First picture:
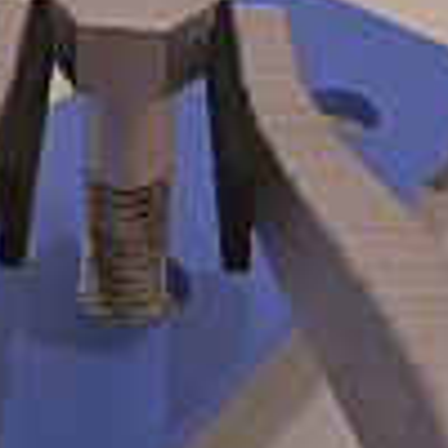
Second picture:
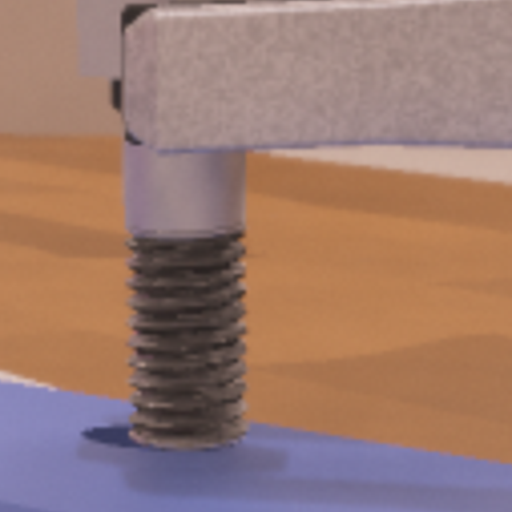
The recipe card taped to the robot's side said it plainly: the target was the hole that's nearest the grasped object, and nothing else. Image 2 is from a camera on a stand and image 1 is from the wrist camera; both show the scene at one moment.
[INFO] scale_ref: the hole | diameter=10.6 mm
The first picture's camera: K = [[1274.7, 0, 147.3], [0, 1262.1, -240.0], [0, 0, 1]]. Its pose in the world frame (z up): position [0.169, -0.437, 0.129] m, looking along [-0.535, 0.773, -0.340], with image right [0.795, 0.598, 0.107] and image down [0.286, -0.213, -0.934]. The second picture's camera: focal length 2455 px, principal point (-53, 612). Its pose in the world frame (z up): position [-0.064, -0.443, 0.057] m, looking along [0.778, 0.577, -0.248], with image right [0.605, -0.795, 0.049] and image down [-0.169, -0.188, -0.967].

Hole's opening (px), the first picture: (146, 283)
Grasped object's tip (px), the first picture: (122, 297)
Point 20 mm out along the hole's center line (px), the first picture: (165, 142)
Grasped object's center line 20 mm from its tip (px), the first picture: (127, 142)
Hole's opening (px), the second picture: (144, 437)
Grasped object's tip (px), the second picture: (188, 437)
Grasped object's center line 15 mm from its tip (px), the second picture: (185, 255)
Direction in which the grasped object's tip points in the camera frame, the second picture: [0.05, 0.95, 0.32]
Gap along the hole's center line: 1 mm
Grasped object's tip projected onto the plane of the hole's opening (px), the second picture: (187, 445)
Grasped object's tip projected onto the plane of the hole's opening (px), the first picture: (122, 302)
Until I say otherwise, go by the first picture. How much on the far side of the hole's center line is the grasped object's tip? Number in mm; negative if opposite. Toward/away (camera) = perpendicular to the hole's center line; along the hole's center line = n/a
-4
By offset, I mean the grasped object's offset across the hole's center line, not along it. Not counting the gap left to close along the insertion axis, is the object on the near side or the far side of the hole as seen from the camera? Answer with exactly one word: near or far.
near
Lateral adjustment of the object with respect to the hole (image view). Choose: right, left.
Right
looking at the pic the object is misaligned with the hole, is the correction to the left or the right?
to the right
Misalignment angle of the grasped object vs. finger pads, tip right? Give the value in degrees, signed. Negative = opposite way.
0
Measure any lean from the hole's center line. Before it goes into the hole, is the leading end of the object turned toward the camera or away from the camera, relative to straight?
toward
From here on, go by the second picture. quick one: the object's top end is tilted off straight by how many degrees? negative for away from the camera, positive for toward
+5°
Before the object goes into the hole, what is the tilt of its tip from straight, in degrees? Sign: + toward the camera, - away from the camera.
-5°
